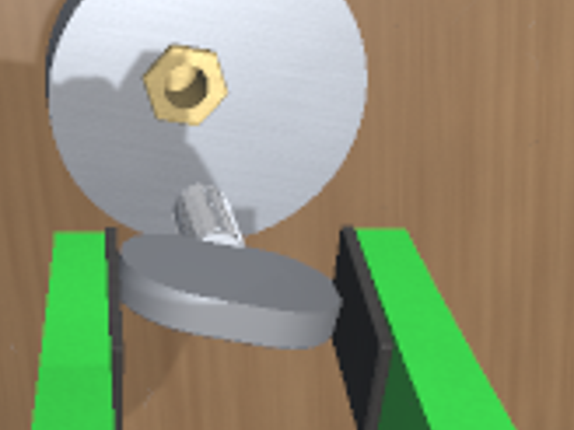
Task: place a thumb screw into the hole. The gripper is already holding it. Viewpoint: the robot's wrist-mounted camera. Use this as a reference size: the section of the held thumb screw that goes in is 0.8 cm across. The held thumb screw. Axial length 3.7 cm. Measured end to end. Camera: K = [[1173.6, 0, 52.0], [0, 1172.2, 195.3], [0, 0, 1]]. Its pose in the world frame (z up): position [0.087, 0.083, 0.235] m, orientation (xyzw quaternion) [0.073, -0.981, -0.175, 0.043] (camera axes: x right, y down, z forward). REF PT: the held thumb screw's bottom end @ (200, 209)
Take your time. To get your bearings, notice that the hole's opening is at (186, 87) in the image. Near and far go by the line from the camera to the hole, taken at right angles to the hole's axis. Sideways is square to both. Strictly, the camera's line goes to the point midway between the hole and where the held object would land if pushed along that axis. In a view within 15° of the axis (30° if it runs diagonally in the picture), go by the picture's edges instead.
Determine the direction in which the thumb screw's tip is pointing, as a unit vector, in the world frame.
[-0.07, 0.01, -1.00]

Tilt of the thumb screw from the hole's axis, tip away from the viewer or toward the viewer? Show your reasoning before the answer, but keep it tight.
Tip at (200, 209)
30 mm back along its center line: (228, 296)
If it were straight, that would be at (245, 301)
The difference has a component of 11.8 px toward the viewer
At about 7.63 px/mm, that's 11.8 / 7.63 = 1.5 mm
Its back end leans asin(1.5 / 30) = 3° that way, so its tip points away from the viewer
Answer: away

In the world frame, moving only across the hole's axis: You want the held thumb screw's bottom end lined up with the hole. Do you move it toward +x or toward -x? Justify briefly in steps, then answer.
Move to the right ≈ 7.6 mm, along [-0.78, -0.63, 0.00]
Move away from the viewer ≈ 4.2 mm, along [-0.63, 0.78, 0.00]
x: 7.6 × -0.78 + 4.2 × -0.63 = -8.6 mm
Answer: -x

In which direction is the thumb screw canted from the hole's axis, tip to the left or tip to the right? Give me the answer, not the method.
right

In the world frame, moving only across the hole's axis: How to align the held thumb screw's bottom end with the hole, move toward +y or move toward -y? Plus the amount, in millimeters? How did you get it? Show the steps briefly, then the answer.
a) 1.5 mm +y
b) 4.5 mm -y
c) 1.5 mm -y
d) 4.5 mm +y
Move to the right ≈ 7.6 mm, along [-0.78, -0.63, 0.00]
Move away from the viewer ≈ 4.2 mm, along [-0.63, 0.78, 0.00]
y: 7.6 × -0.63 + 4.2 × 0.78 = -1.5 mm
Answer: c

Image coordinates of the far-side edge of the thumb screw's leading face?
(212, 231)

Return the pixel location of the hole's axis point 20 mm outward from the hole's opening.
(205, 117)

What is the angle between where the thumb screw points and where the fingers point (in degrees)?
16

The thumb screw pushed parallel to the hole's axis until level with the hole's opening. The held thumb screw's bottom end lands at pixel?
(141, 88)

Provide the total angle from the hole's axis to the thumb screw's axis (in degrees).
4
